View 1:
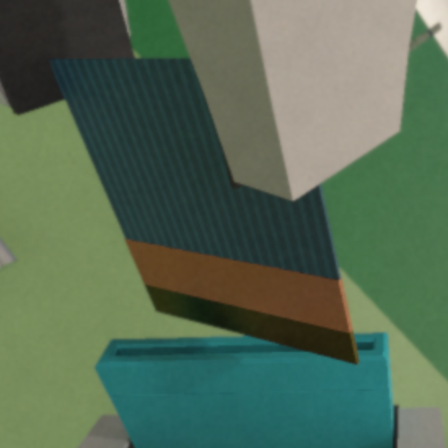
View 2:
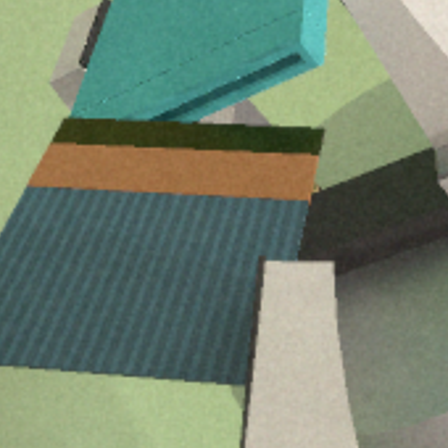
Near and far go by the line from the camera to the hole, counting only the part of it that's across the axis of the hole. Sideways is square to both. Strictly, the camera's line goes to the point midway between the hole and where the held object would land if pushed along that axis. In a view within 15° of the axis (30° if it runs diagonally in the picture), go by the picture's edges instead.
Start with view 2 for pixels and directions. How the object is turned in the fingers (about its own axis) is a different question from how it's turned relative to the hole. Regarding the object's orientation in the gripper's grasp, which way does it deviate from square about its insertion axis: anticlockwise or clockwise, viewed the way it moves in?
Anticlockwise
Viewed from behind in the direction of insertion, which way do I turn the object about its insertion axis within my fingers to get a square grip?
Clockwise
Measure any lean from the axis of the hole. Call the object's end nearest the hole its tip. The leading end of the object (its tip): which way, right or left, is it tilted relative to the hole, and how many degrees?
Right, 7°
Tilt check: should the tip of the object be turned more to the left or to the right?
left
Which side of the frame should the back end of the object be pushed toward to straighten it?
Right
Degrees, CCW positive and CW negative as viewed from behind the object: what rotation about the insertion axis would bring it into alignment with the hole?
27°
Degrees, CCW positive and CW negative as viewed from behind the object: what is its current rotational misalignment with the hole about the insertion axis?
-27°
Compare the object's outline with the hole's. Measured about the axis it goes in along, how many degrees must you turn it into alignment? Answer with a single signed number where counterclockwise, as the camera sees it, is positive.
+27 degrees
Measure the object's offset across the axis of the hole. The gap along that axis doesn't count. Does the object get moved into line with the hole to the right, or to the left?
left
